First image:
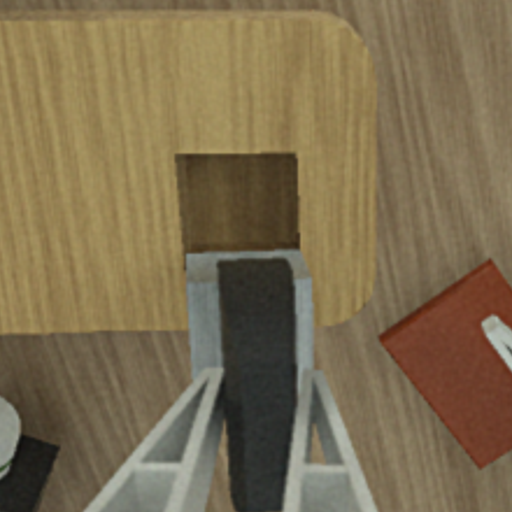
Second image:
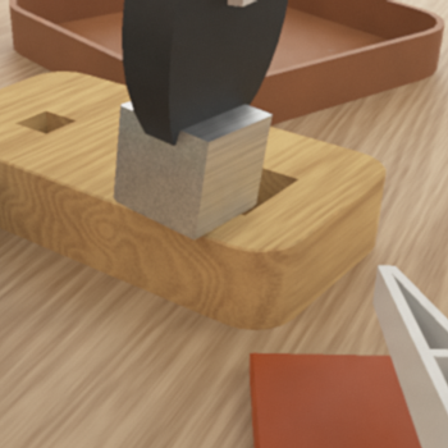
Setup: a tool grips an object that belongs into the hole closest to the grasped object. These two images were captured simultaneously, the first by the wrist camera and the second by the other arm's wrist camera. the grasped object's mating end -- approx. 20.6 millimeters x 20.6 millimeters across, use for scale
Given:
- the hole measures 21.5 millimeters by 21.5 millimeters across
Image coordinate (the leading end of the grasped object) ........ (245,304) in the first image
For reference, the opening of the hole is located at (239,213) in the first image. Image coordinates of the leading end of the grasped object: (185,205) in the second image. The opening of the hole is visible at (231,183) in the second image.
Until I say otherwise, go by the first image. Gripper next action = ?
Tilt the object's back end 4.6° left and 4.1° away from the camera, pivoting on its tip. Move the object 3.3 mm left and 16.6 mm toward the camera. Then push it straight in.
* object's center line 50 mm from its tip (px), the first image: (263,408)
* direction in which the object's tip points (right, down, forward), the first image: [-0.17, -0.40, 0.90]
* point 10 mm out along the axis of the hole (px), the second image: (232,139)
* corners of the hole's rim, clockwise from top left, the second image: (161,186), (219,154), (299,179), (244,215)
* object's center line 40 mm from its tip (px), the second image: (211,4)
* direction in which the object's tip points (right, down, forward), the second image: [-0.12, 0.82, 0.56]
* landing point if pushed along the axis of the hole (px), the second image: (185,212)
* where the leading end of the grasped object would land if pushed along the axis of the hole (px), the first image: (246,301)
